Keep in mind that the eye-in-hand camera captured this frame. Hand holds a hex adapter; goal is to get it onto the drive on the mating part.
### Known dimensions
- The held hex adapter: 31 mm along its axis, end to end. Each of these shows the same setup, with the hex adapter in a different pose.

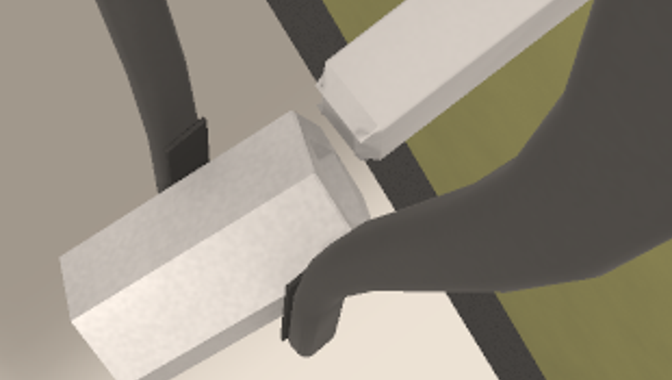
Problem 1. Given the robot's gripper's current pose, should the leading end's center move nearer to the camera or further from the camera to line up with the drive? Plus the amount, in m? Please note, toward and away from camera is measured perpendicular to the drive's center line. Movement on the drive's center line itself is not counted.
nearer, 0.0020 m

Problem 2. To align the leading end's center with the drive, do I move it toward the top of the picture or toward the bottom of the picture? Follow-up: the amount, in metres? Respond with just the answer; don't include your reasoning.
up, 0.0052 m

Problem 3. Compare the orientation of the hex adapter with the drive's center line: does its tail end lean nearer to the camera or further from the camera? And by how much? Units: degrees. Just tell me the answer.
further, 21°
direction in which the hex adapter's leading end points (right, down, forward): [0.83, -0.43, -0.35]

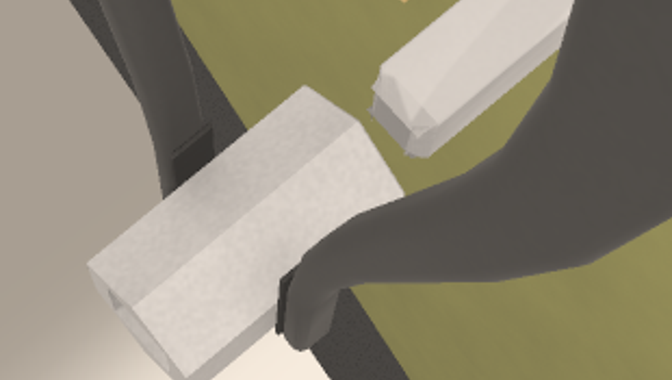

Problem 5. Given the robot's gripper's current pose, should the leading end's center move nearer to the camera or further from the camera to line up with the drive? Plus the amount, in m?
0.0000 m

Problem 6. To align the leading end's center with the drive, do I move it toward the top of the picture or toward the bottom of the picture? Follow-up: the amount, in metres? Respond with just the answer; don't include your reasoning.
0.0000 m

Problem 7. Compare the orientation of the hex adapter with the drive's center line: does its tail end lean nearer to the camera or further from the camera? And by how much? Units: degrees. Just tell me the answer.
0°
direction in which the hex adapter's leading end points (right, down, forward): [0.76, -0.64, 0.09]

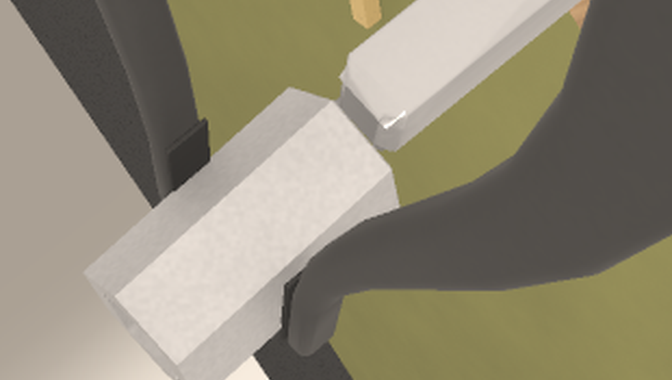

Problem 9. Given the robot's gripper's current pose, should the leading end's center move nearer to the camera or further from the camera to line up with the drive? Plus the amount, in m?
nearer, 0.0025 m

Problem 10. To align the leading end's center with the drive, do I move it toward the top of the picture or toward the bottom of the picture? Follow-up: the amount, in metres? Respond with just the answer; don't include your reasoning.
up, 0.0023 m

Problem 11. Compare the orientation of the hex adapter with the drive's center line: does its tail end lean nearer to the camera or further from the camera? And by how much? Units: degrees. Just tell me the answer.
further, 3°
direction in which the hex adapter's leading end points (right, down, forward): [0.73, -0.68, 0.07]

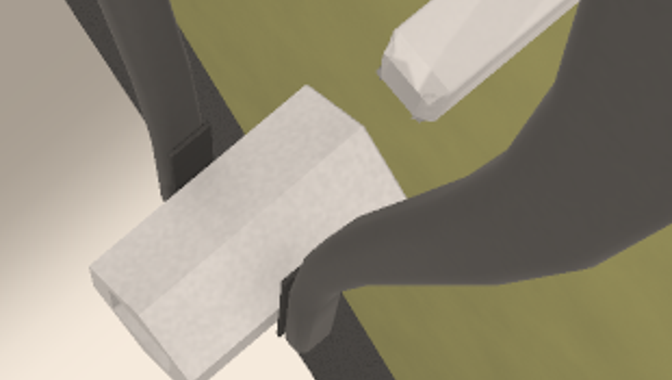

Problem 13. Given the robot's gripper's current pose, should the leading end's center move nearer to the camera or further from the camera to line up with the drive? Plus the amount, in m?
further, 0.0010 m

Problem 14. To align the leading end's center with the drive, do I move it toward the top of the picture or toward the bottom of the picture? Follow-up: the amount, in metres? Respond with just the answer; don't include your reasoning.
up, 0.0022 m

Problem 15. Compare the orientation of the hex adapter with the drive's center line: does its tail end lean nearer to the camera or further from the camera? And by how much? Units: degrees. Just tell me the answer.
0°
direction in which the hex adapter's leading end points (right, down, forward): [0.75, -0.65, 0.09]

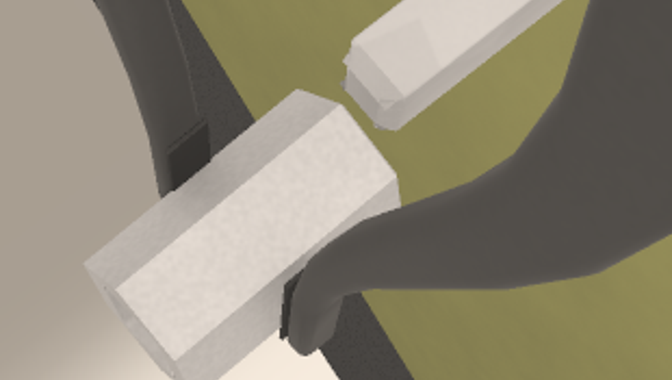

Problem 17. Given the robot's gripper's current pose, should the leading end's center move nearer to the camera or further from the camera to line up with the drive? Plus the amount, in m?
further, 0.0074 m

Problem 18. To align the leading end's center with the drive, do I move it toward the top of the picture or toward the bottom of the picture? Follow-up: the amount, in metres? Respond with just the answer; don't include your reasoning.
up, 0.0046 m

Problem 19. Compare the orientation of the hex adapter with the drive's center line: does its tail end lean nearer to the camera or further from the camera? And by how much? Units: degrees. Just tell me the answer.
nearer, 1°
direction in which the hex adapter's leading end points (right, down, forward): [0.76, -0.64, 0.09]

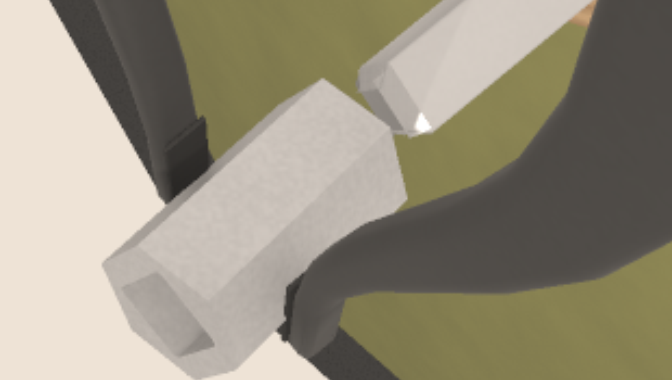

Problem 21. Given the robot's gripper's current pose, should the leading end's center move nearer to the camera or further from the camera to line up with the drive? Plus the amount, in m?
nearer, 0.0012 m

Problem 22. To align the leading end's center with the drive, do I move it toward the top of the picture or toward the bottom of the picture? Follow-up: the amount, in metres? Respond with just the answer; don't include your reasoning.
up, 0.0007 m

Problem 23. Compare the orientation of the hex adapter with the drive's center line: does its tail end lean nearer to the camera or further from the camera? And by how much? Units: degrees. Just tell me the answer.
nearer, 19°
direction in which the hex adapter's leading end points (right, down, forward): [0.64, -0.67, 0.38]

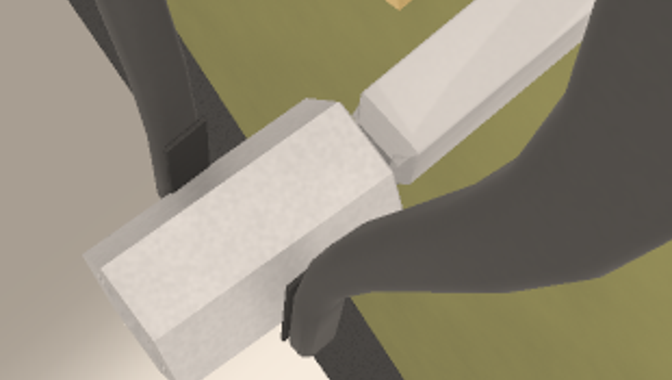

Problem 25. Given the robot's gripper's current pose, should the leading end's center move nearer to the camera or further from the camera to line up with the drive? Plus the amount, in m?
further, 0.0001 m

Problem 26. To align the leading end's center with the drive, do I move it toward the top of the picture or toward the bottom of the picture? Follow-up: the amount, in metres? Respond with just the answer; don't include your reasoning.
up, 0.0001 m

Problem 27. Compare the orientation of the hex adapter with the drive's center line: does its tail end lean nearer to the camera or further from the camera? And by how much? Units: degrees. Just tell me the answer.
further, 1°
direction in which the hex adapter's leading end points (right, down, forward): [0.81, -0.58, 0.08]

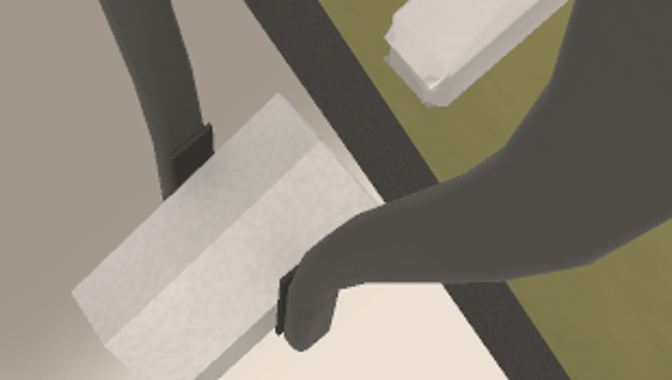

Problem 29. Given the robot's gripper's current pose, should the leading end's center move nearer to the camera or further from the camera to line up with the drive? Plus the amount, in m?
further, 0.0028 m

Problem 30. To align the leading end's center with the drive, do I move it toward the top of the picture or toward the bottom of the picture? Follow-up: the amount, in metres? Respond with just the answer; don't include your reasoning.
up, 0.0019 m

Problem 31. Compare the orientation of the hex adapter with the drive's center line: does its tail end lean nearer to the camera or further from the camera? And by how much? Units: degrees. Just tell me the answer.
further, 10°
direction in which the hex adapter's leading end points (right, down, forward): [0.73, -0.65, -0.20]
